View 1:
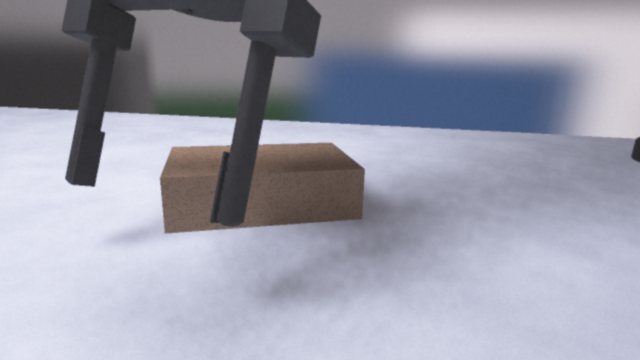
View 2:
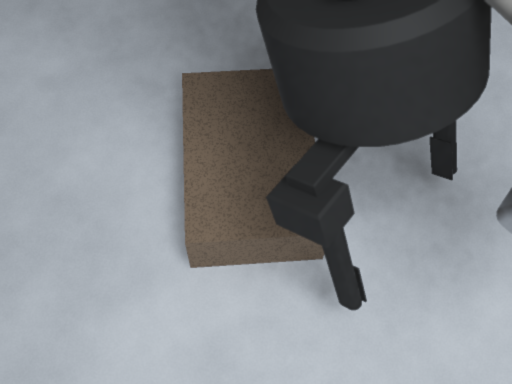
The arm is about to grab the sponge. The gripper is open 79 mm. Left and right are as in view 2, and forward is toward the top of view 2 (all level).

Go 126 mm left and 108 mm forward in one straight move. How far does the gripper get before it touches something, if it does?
About 39 mm
